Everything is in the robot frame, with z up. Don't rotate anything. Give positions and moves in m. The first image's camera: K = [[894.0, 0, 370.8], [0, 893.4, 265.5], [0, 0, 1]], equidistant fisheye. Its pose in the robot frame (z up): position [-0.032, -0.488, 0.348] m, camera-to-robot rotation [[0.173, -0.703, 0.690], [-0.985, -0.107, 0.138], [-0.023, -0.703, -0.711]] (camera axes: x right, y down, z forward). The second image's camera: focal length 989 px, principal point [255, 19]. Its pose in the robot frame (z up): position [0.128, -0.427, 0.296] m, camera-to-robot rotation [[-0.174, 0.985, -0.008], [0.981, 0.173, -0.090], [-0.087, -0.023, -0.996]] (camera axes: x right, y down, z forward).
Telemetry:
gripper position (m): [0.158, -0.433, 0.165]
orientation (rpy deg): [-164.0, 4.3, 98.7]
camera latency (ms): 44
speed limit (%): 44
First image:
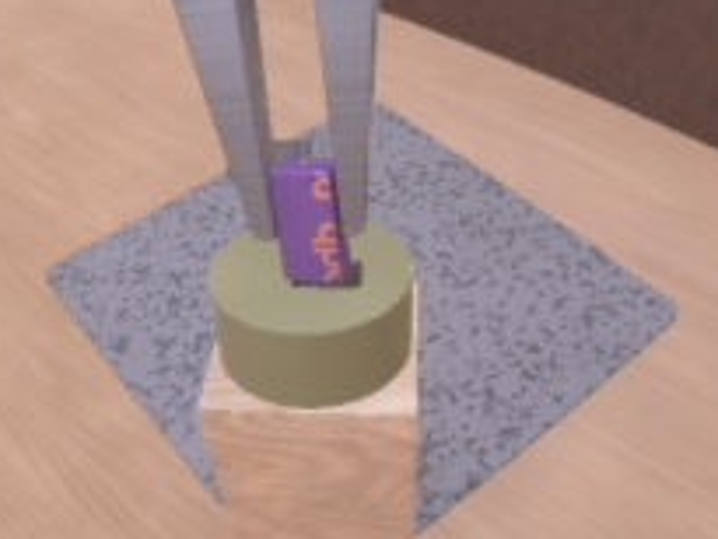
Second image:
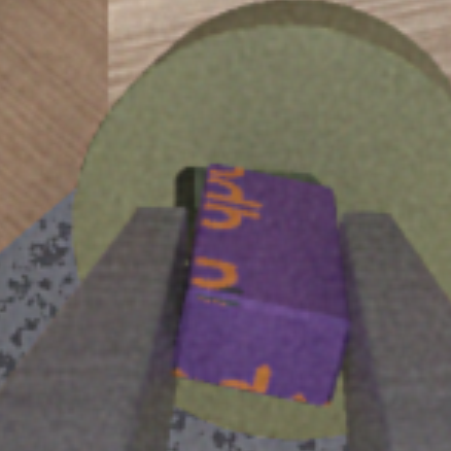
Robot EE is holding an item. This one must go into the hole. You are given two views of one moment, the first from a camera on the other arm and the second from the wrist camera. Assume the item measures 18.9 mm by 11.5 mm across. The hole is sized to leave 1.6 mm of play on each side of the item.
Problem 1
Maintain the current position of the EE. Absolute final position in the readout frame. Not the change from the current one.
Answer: [0.158, -0.433, 0.165]
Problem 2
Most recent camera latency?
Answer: 44 ms
